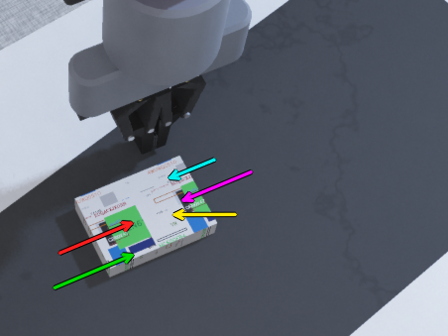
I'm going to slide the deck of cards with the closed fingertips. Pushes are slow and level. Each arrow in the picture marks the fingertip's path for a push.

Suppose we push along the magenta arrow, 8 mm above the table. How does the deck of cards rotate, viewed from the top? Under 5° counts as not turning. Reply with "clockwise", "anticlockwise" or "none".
none
